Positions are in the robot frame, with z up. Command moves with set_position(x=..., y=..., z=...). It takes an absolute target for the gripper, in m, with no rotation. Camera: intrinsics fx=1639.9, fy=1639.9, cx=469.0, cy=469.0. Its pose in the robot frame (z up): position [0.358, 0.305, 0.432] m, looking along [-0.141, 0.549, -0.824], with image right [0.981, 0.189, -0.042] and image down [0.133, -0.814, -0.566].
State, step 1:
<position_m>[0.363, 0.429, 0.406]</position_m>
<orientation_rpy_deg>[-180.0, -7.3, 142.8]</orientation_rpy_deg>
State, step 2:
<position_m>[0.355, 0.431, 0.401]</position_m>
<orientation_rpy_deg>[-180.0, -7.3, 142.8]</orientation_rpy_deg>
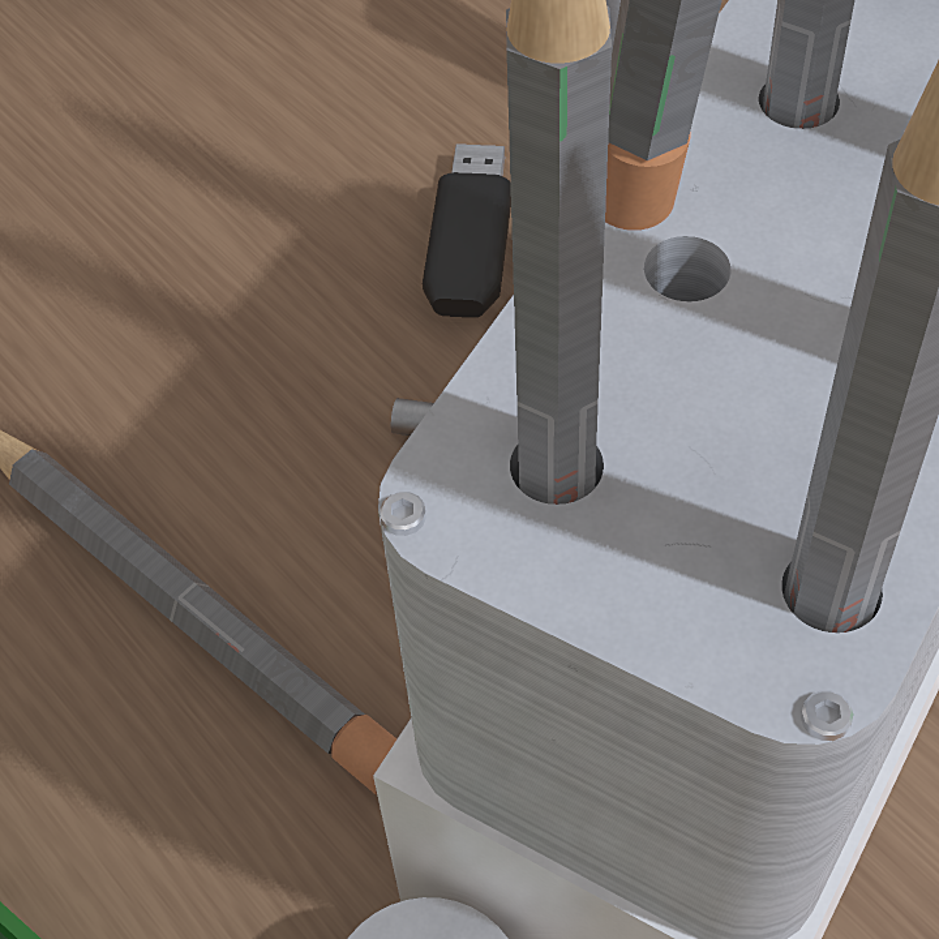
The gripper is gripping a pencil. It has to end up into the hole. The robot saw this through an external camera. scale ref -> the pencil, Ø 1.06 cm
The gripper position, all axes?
[0.355, 0.431, 0.401]

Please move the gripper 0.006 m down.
set_position(x=0.355, y=0.431, z=0.395)

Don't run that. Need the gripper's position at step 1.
[0.363, 0.429, 0.406]
